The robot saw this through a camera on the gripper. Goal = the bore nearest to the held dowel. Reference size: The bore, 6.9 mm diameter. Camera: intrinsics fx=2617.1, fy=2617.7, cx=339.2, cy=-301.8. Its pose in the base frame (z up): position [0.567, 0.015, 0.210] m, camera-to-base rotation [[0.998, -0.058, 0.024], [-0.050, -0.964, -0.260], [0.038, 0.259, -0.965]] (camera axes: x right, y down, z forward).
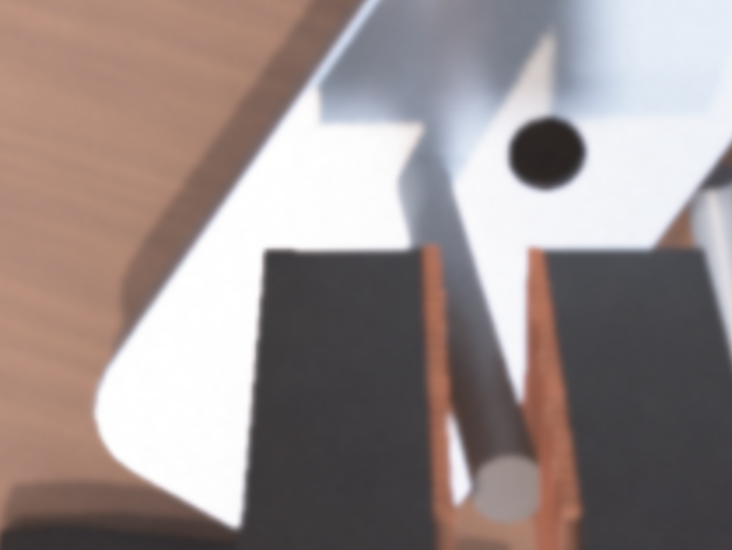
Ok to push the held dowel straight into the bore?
Not yet. Tilt the held dowel's tail end 3.0 deg left, pivoting on its tip. Shift the held dowel 10 mm right. Then slide it straight in.

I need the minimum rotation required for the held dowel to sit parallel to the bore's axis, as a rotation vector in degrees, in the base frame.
[0, -3, 0]

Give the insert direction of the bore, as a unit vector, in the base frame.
[0.00, 0.00, -1.00]

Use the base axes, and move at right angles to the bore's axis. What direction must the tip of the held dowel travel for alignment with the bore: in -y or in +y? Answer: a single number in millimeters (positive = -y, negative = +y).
-2

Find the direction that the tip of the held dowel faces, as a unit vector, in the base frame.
[-0.05, 0.00, -1.00]

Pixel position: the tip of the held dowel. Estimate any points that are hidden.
x=423, y=186

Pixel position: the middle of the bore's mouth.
x=546, y=154

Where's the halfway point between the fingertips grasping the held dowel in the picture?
x=480, y=335

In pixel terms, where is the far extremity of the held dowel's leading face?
x=429, y=212

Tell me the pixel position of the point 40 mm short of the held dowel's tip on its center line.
x=495, y=445

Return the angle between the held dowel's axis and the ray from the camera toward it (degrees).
26.5 deg

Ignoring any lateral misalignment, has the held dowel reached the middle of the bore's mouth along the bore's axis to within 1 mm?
Yes

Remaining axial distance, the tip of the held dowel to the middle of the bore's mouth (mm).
0 mm

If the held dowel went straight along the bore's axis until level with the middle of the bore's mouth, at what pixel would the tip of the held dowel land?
x=423, y=185

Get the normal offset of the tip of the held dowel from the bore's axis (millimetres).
11 mm
